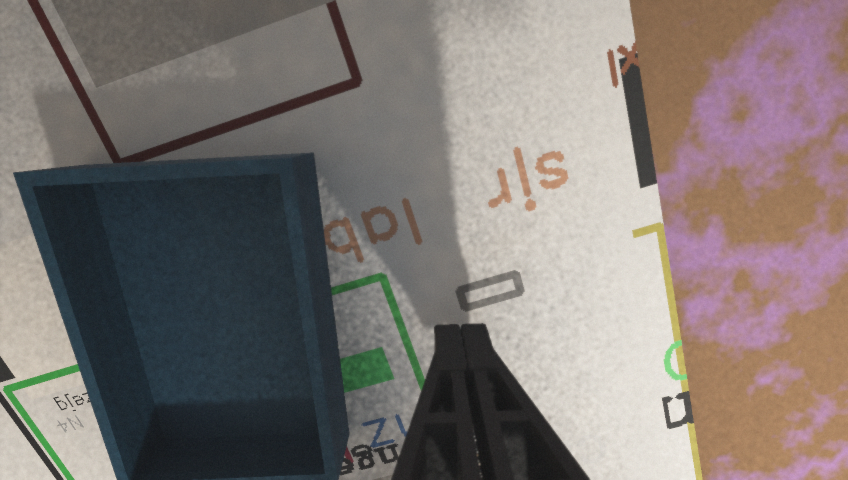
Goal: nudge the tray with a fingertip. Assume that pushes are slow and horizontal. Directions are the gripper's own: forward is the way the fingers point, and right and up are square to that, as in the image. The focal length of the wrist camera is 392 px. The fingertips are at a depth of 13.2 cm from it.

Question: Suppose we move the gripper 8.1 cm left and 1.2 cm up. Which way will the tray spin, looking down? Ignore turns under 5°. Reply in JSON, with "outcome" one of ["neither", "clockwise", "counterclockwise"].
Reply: {"outcome": "neither"}
